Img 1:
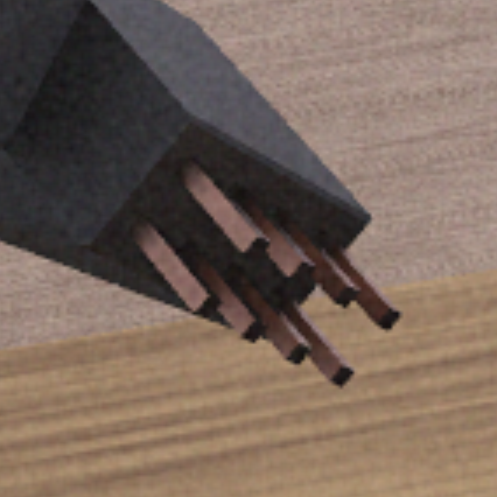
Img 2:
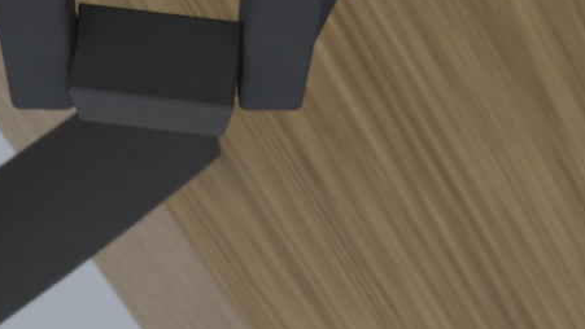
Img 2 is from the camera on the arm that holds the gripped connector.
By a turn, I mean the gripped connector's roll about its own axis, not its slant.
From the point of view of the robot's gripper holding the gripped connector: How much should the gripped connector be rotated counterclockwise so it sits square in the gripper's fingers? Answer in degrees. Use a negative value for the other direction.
+7
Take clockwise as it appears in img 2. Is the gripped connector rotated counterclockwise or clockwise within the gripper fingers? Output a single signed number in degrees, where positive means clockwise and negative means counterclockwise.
+7
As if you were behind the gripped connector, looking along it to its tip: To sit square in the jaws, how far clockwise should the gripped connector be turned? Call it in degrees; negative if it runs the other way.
-7
